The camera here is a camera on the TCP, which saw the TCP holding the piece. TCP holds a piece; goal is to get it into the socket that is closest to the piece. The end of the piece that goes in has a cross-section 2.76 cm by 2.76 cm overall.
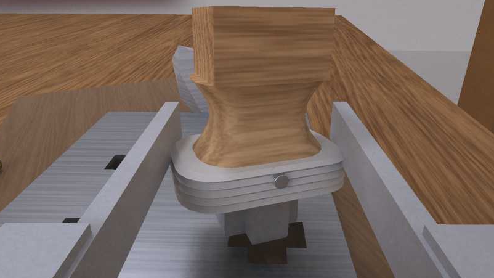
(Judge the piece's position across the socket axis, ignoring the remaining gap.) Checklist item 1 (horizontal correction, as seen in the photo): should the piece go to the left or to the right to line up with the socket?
Right
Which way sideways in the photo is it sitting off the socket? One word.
left
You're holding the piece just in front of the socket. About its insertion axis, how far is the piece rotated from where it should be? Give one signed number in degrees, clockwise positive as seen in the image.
-22°
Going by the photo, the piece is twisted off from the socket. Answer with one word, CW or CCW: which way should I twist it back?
CW
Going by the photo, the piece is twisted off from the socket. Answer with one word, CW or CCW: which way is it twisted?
CCW
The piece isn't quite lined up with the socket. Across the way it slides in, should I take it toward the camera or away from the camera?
toward
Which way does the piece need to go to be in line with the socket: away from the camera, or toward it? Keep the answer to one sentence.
It needs to go toward the camera.
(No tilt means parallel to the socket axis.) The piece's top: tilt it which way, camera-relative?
Toward the camera.
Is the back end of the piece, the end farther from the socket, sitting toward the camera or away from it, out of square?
Away from it
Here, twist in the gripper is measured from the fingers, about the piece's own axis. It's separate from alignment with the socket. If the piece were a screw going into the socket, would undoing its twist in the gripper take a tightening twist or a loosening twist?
It would take a tightening twist of 21 degrees.
